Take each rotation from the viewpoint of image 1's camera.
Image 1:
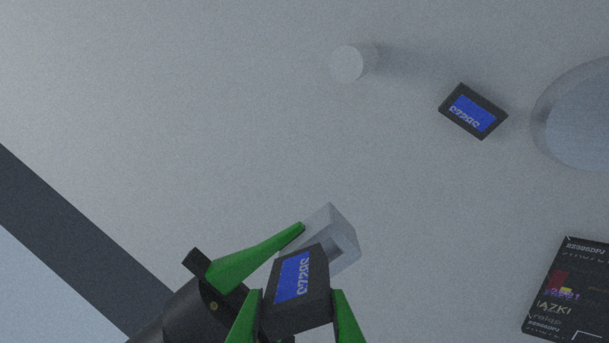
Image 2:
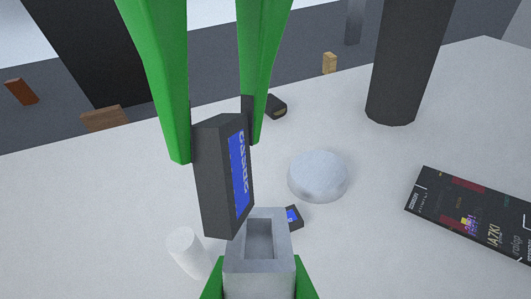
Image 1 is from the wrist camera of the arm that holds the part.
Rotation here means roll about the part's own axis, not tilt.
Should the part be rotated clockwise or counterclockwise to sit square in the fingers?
Clockwise
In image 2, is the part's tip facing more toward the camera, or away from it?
Away
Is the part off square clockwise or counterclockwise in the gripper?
Counterclockwise
